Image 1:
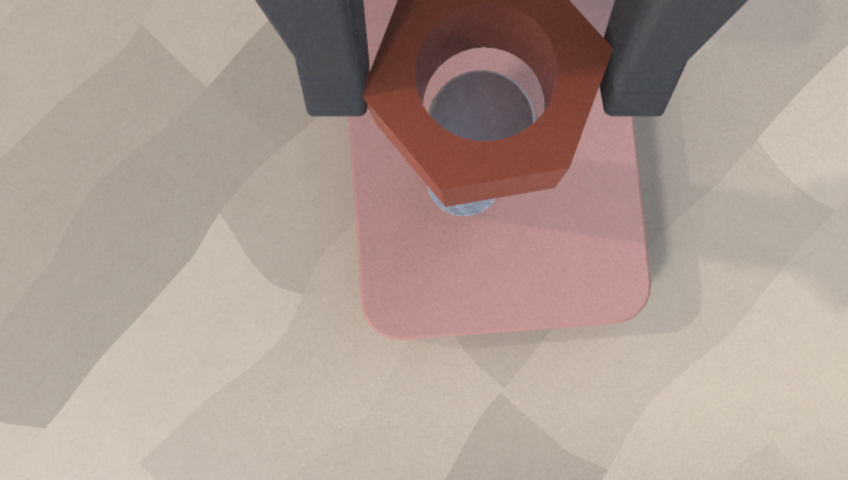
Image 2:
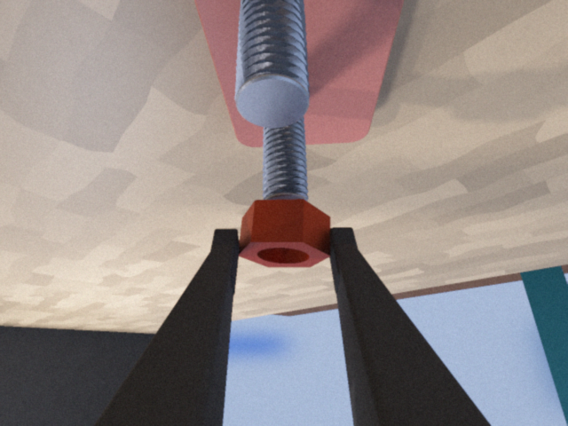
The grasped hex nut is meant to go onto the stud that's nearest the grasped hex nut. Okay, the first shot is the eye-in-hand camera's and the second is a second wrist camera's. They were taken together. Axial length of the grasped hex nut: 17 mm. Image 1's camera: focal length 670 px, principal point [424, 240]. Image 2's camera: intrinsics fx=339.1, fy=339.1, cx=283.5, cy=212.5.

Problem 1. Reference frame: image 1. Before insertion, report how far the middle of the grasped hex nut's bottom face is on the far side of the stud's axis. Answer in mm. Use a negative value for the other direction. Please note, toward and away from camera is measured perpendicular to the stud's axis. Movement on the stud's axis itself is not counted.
+1

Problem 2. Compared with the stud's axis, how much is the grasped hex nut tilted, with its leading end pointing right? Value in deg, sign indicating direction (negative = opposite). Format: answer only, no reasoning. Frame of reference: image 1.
+4

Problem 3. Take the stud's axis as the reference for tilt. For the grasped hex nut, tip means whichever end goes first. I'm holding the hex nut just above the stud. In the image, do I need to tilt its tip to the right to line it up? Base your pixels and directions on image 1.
No
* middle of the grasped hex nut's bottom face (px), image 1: [483, 106]
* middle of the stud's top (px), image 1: [482, 121]
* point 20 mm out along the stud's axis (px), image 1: [493, 85]
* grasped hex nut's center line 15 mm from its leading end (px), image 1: [485, 76]
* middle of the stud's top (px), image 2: [285, 205]
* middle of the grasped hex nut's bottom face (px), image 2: [285, 216]
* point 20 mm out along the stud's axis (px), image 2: [286, 251]
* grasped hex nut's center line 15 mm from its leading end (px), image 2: [283, 251]
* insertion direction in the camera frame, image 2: [-0.02, -0.91, 0.41]
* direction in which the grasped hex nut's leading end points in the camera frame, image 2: [0.05, -0.91, 0.42]
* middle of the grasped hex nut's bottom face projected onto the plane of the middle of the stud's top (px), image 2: [285, 204]
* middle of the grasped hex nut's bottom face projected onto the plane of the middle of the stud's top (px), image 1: [480, 115]

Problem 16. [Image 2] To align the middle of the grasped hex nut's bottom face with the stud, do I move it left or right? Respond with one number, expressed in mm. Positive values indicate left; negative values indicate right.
0
